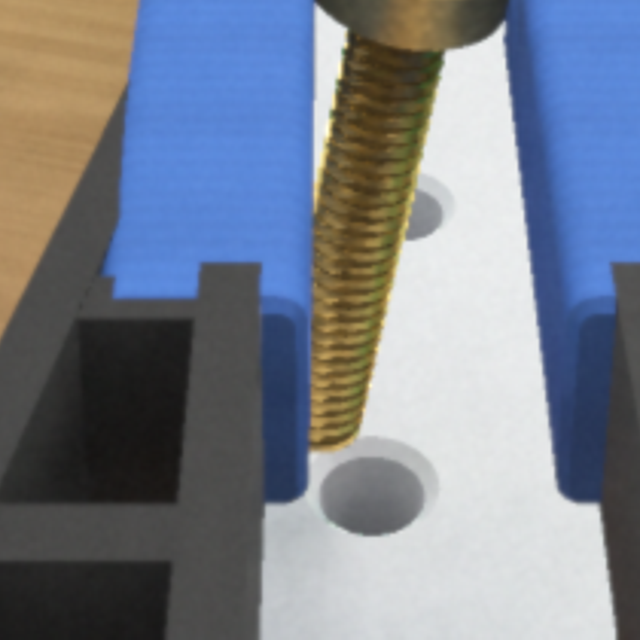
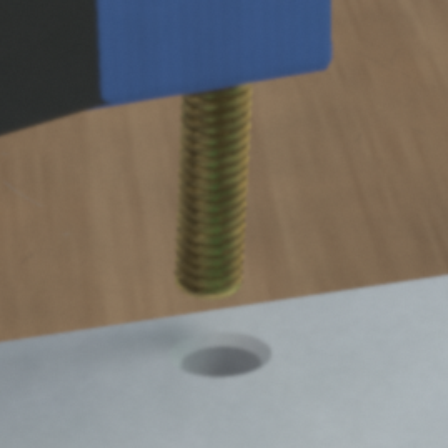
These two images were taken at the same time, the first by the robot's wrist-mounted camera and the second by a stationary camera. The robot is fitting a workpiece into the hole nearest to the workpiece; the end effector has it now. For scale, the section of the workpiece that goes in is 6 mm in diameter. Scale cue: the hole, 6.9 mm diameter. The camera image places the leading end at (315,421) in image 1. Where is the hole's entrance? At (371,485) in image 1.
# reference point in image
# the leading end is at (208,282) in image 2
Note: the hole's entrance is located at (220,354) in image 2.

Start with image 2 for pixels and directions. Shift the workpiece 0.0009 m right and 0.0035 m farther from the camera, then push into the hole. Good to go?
No. That move goes the wrong way. Tilt the workpiece's rear end 4° left and 9° farther from the camera, pivoting on its leading end. Shift the workpiece 0.0009 m right and 0.0035 m closer to the camera. Then slide it straight in.
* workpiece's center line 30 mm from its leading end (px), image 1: (398,28)
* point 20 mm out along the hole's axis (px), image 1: (374,238)
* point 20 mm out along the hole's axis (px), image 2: (214,134)
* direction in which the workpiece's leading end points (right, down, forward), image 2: [-0.04, 0.89, 0.45]
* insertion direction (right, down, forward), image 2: [0.03, 0.95, 0.31]
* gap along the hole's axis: 0.0050 m
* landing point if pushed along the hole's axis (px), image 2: (209,336)
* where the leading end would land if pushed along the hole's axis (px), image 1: (315,480)
